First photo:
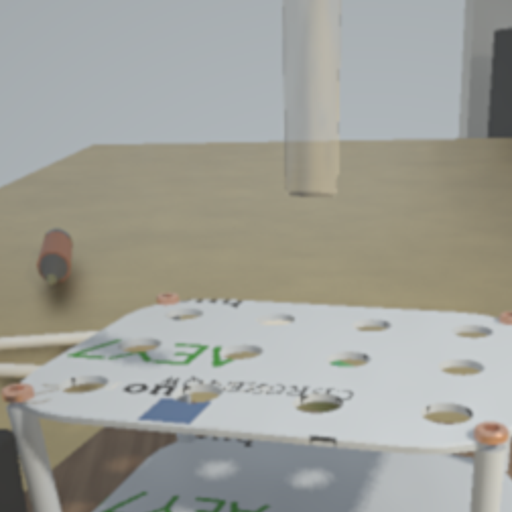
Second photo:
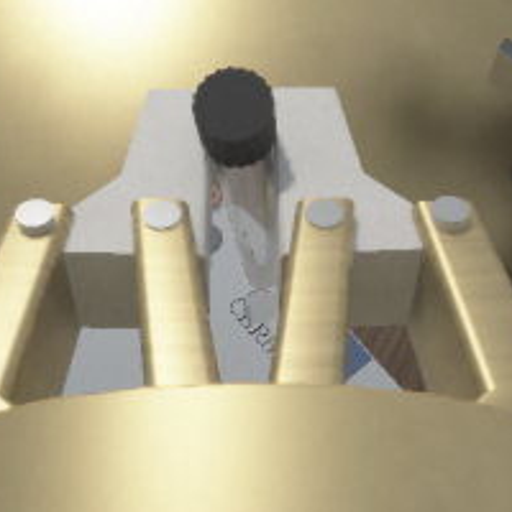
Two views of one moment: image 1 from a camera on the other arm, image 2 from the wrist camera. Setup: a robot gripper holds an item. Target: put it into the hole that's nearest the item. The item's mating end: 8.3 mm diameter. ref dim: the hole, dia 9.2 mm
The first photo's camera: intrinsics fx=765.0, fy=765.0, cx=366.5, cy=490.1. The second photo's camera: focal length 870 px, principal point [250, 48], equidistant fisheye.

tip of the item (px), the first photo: [311, 194]
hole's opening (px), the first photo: [318, 403]
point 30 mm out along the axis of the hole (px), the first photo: [311, 230]
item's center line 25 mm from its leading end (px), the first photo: [311, 7]
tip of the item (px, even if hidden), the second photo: [263, 272]
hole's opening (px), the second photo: [260, 306]
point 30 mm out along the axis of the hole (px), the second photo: [263, 278]
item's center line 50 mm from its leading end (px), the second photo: [250, 199]
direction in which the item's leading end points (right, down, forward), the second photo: [0.06, 0.48, 0.88]
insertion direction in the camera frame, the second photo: [-0.01, 0.48, 0.87]
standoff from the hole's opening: 3.5 cm
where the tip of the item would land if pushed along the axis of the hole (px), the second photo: [260, 305]
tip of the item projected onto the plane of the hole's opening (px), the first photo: [319, 403]
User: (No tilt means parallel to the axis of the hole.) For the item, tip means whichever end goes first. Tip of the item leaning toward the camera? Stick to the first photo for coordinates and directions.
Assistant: Yes
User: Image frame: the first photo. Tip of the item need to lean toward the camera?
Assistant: No
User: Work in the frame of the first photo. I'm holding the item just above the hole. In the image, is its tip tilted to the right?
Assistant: No
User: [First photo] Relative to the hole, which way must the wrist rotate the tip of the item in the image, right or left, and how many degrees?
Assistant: Right, 3 degrees
